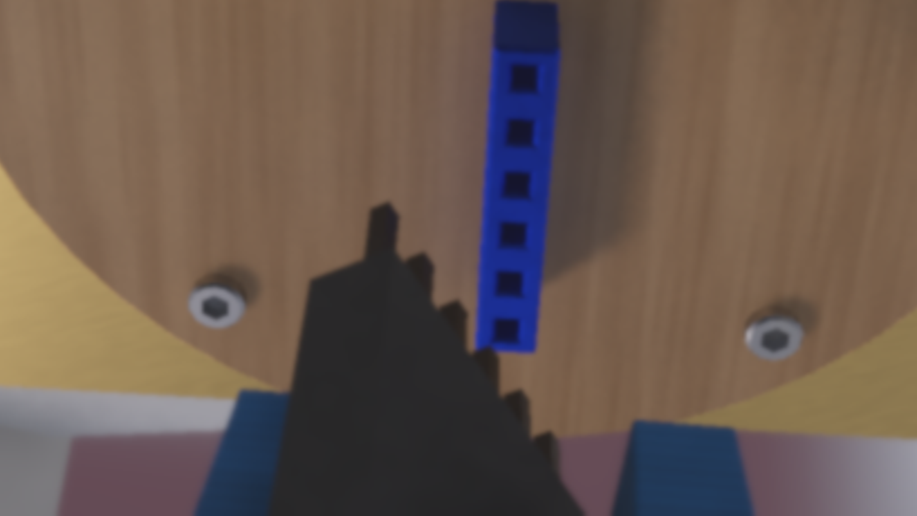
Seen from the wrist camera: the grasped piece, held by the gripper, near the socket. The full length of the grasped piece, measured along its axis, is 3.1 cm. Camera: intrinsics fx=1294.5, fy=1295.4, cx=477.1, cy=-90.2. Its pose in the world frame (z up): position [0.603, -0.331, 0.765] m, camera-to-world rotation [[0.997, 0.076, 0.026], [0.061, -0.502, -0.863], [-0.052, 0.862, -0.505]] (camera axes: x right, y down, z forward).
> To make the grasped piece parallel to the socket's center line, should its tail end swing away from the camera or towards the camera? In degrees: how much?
5° towards
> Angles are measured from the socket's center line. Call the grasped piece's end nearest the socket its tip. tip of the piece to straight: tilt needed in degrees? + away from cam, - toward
+5°
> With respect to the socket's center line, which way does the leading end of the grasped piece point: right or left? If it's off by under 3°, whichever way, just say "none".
none
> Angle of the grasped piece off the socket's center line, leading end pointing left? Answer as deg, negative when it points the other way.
1
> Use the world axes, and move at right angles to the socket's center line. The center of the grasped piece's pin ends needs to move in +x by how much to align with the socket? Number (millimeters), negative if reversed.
3.3
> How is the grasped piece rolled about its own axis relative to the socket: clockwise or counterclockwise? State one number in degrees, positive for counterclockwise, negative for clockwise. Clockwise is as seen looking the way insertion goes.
30
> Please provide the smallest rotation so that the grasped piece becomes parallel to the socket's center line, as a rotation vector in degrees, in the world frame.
[-5, -1, 1]
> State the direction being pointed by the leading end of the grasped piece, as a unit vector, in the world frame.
[0.00, -0.52, -0.86]
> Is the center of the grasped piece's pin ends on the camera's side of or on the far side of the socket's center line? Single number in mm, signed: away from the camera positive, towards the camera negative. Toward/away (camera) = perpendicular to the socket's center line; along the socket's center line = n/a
-0.2
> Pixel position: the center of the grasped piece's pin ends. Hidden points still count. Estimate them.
(470, 331)
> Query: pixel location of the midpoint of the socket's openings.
(515, 210)
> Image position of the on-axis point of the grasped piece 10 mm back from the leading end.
(466, 447)
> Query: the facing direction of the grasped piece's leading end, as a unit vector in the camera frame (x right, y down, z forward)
[0.02, -0.48, 0.88]
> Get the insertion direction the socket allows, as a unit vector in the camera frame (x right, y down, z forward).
[0.03, -0.39, 0.92]
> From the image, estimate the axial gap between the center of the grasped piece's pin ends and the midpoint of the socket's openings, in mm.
15.0
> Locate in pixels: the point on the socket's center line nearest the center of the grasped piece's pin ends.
(514, 335)
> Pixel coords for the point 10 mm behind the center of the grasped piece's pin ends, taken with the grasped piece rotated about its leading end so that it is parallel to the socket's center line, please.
(464, 437)
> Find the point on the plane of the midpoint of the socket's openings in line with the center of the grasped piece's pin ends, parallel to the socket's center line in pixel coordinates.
(476, 207)
